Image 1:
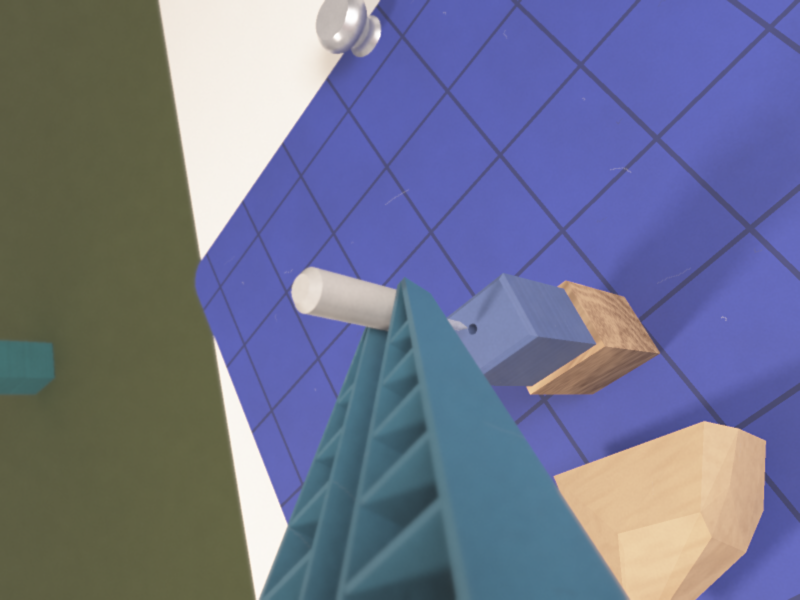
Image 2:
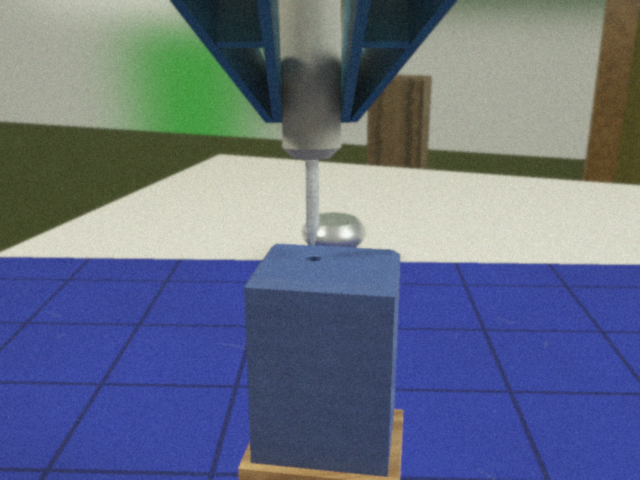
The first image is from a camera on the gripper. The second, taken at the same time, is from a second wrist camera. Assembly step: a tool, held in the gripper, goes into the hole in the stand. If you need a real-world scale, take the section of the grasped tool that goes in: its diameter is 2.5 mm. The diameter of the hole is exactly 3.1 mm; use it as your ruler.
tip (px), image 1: (467, 328)
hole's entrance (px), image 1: (472, 329)
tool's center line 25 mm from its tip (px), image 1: (405, 313)
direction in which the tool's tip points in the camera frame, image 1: [0.71, 0.18, 0.68]
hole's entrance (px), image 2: (313, 257)
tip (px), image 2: (312, 246)
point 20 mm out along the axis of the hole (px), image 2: (312, 153)
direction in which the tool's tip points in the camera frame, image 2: [0.01, 0.97, 0.22]
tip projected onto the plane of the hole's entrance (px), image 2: (312, 257)
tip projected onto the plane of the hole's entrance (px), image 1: (471, 328)
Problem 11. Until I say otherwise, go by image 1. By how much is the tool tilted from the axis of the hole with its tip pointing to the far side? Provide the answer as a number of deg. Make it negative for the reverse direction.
-5
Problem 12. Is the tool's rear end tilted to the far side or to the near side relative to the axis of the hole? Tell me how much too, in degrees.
5° to the far side
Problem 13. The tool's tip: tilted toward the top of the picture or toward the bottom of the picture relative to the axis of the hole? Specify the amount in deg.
4° down
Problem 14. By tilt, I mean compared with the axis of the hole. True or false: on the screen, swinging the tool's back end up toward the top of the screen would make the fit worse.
True
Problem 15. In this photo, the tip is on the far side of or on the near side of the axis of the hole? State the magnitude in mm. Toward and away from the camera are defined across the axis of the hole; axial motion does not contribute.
0.2 mm to the far side
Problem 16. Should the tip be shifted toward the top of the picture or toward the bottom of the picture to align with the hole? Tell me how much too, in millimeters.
0.1 mm down
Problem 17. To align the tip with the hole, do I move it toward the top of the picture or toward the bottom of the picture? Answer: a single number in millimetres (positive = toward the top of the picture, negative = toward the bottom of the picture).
-0.1
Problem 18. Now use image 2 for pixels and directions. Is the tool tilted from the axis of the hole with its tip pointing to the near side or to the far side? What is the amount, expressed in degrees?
6° to the near side
